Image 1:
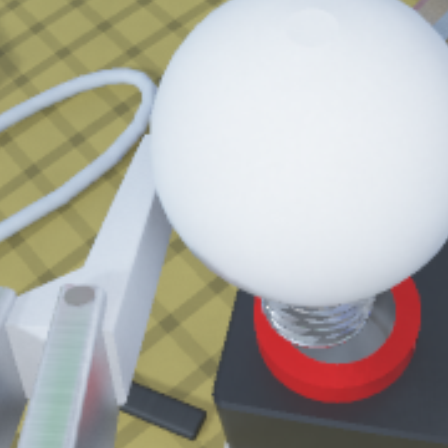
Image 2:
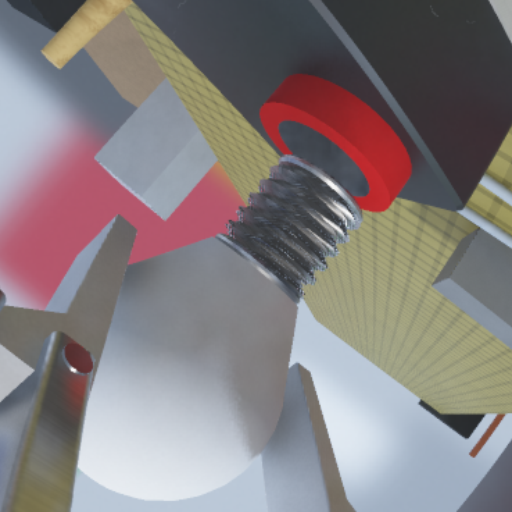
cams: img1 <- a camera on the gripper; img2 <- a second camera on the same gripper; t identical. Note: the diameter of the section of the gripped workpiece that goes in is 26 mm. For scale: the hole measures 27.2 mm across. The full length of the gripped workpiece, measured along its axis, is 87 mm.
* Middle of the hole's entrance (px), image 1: (337, 310)
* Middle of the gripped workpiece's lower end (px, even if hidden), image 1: (318, 299)
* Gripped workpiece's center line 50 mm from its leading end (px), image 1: (315, 172)
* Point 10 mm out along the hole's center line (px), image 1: (337, 289)
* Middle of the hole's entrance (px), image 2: (322, 159)
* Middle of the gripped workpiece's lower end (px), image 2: (322, 187)
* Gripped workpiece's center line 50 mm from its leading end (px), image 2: (187, 351)
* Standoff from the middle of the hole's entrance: 4.9 mm
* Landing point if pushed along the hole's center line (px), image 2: (334, 172)
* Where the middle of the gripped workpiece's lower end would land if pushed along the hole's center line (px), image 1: (318, 309)

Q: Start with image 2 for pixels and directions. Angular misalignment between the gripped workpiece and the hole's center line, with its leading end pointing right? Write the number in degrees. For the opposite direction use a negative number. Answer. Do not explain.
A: 0

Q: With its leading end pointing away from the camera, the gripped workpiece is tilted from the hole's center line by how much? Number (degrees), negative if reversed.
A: 0
